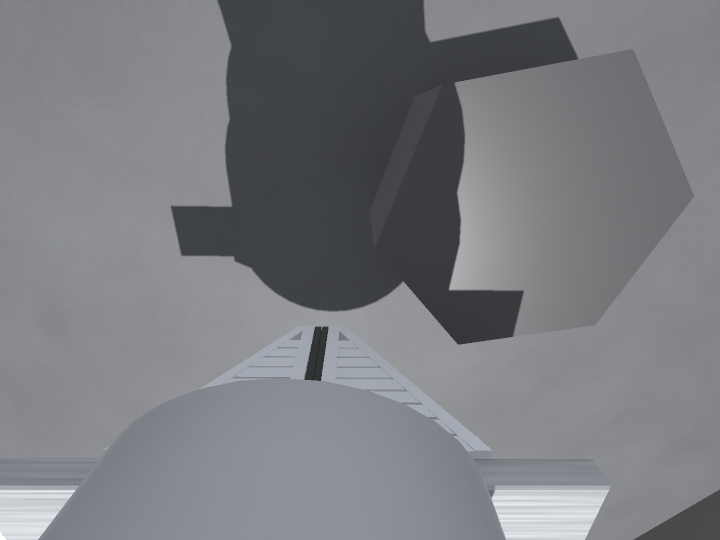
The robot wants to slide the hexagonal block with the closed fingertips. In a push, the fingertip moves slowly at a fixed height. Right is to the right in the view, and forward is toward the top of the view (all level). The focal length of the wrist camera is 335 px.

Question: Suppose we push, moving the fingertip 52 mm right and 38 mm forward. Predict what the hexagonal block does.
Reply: It slides along with almost no turn.
